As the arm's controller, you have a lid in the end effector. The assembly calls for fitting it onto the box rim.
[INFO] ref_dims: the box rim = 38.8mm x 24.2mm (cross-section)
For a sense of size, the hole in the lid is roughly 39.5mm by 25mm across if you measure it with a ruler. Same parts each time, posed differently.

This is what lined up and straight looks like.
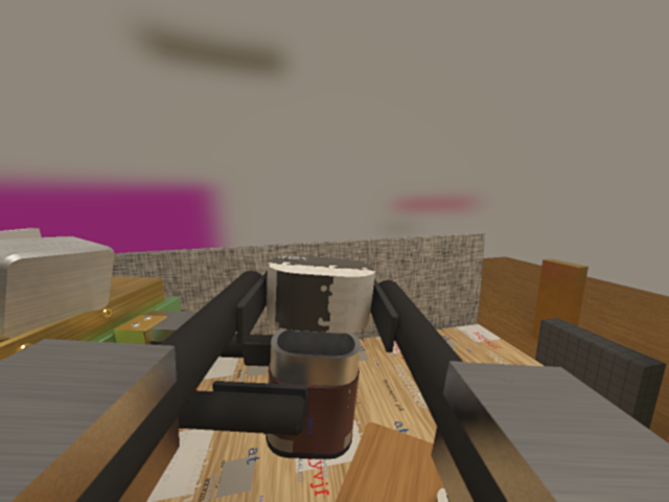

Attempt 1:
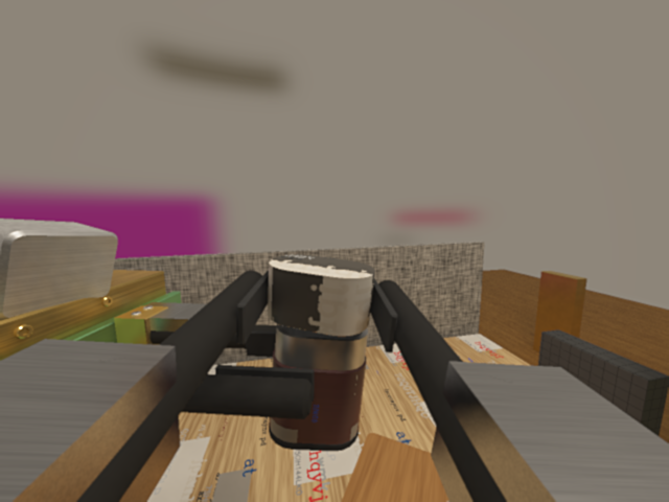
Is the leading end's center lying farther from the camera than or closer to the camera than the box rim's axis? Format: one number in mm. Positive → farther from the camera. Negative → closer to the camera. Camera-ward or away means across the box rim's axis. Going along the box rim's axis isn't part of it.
+1
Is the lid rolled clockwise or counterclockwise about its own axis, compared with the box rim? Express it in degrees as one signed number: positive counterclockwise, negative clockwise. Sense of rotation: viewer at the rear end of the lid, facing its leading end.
-14
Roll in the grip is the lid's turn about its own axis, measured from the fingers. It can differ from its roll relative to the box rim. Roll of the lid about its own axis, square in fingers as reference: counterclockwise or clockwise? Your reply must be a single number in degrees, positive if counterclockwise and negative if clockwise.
-14
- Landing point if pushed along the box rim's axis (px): (317, 324)
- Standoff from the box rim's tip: 4 mm

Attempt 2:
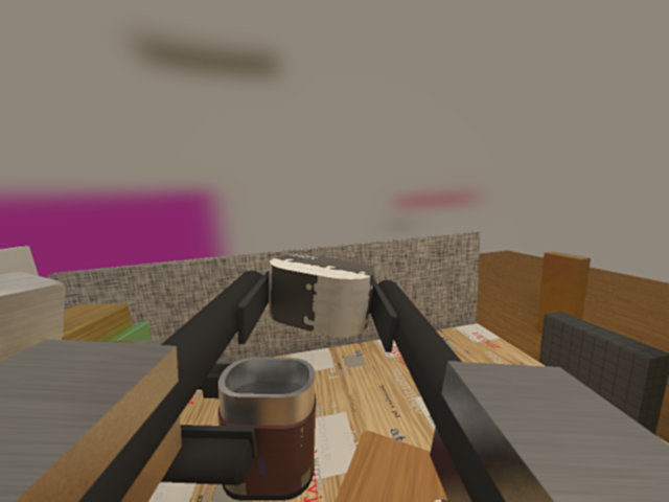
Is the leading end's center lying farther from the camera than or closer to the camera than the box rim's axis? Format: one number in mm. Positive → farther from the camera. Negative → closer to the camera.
+5
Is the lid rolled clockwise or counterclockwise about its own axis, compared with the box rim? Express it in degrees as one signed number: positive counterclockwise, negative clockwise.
-22
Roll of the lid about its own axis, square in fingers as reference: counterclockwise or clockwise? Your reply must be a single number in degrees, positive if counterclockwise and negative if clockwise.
-22
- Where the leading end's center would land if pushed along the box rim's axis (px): (316, 364)
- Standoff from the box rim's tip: 24 mm

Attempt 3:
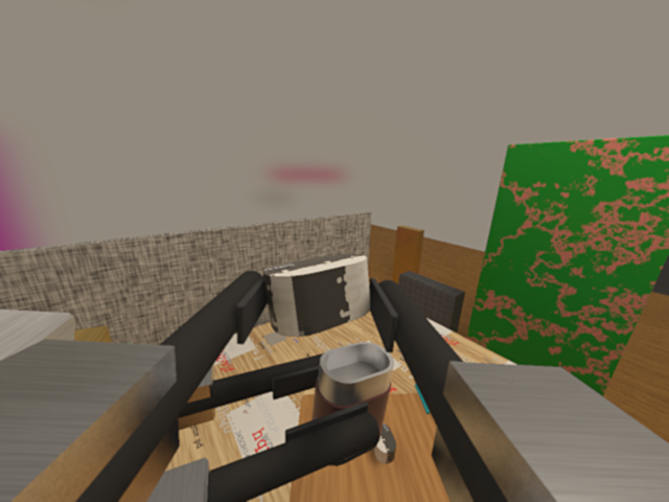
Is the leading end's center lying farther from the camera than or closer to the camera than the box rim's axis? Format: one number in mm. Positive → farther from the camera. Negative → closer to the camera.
-12
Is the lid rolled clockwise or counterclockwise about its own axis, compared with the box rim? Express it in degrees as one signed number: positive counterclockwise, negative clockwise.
+3
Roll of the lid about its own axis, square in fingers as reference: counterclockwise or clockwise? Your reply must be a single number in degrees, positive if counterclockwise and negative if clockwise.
+30
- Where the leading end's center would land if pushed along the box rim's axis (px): (316, 370)
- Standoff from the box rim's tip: 29 mm

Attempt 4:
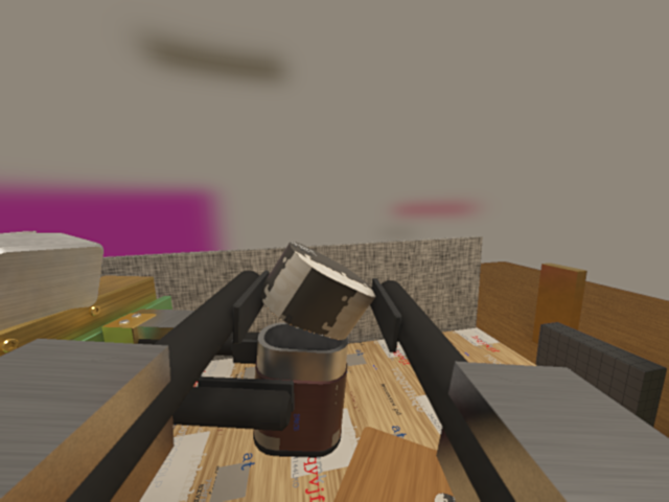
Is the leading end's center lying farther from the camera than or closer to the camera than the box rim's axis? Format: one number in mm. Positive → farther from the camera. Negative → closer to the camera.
0
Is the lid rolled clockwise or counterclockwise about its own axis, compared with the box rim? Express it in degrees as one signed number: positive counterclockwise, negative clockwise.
+24
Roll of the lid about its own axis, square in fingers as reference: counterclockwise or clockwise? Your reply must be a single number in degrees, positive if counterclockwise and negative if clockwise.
+24
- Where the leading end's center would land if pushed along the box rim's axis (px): (304, 336)
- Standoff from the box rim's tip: 11 mm

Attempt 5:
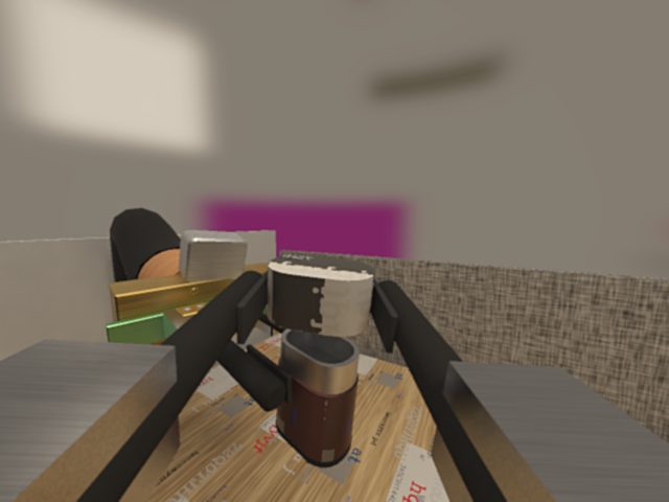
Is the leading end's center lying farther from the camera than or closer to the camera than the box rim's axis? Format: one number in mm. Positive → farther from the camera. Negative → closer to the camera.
-4
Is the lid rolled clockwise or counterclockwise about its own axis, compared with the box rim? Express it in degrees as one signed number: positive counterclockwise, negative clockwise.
+30
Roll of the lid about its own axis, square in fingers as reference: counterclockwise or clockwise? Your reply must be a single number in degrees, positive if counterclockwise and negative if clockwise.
-11
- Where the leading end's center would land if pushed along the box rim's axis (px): (316, 347)
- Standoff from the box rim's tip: 15 mm

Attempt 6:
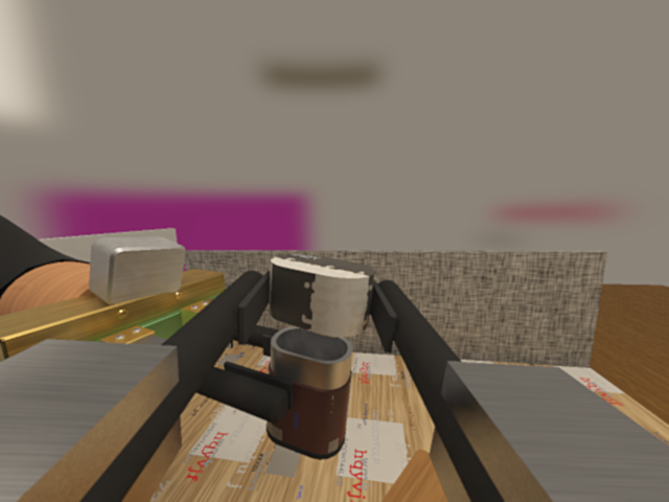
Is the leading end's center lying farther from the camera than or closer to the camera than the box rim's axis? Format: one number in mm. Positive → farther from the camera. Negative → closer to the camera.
-7
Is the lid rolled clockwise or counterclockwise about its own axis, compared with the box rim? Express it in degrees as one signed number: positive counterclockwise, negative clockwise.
-6
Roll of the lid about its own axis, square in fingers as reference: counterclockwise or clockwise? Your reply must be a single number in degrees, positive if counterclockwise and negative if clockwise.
-25
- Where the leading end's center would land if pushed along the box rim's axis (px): (315, 352)
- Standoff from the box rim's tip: 18 mm

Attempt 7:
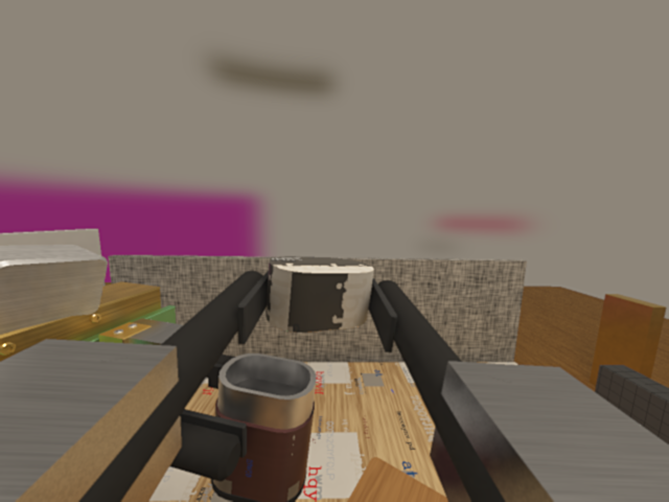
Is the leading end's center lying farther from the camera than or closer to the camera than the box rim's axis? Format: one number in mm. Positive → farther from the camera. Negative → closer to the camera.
+7
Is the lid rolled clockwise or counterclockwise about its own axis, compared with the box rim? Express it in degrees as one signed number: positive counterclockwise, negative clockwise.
+31
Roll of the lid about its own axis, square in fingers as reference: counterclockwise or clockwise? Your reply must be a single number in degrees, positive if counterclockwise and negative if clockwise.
+22
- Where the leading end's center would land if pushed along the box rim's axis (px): (311, 366)
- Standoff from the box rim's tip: 24 mm
